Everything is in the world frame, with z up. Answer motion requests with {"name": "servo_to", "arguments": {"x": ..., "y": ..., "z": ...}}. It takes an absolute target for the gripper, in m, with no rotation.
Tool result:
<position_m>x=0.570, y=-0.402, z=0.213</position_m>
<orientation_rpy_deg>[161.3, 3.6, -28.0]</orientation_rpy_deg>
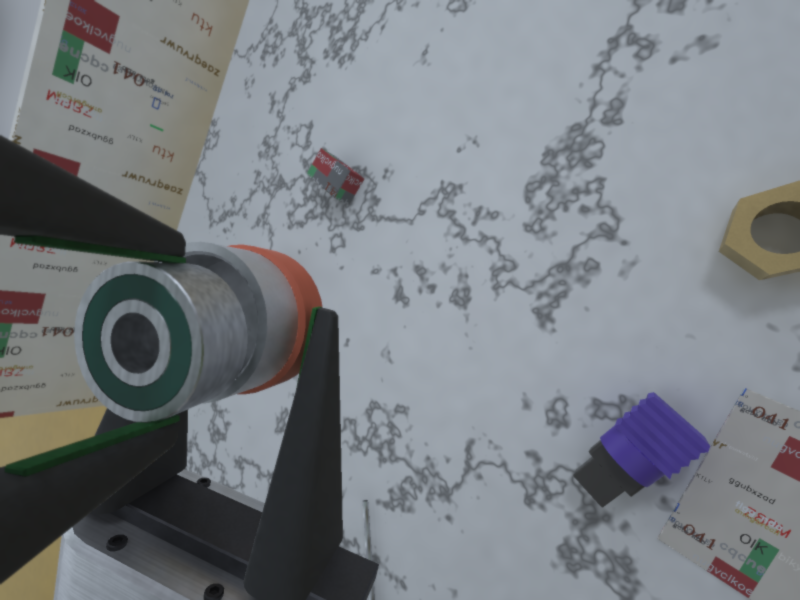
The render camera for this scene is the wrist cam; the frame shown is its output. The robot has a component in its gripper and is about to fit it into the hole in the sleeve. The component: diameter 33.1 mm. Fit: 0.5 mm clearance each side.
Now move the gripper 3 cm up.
{"name": "servo_to", "arguments": {"x": 0.570, "y": -0.402, "z": 0.243}}
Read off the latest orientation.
[161.3, 3.6, -28.0]
